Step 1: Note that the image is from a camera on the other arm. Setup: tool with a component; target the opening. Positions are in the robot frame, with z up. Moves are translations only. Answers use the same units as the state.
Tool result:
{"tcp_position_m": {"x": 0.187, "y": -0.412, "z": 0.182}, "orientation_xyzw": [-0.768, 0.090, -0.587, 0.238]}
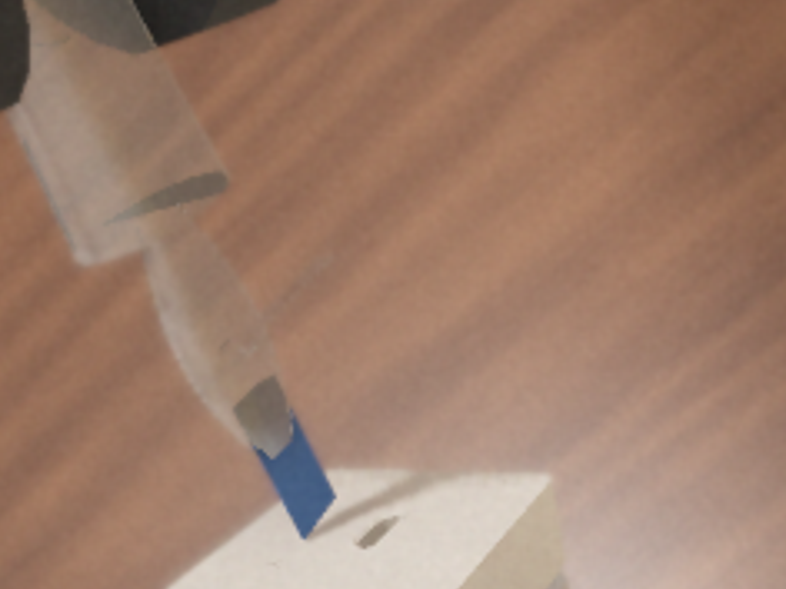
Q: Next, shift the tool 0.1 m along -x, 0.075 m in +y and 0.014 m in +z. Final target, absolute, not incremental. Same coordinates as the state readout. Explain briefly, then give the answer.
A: Now at {"x": 0.187, "y": -0.412, "z": 0.182}
Move by {"x": -0.100, "y": 0.075, "z": 0.014}
x: 0.187 - 0.100 = 0.087
y: -0.412 + 0.075 = -0.337
z: 0.182 + 0.014 = 0.196
So: {"x": 0.087, "y": -0.337, "z": 0.196}

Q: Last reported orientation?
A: [-0.768, 0.090, -0.587, 0.238]
